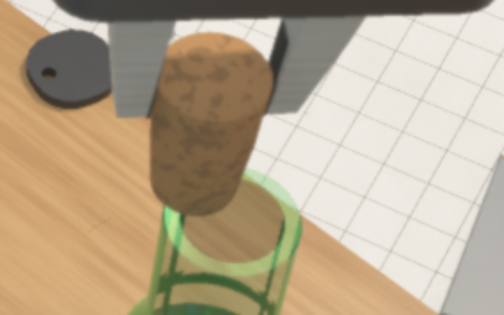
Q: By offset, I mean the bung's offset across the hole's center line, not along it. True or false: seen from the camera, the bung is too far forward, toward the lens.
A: False

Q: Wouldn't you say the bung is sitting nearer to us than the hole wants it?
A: No

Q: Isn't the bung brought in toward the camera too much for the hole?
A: No

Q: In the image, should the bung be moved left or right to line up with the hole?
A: Right
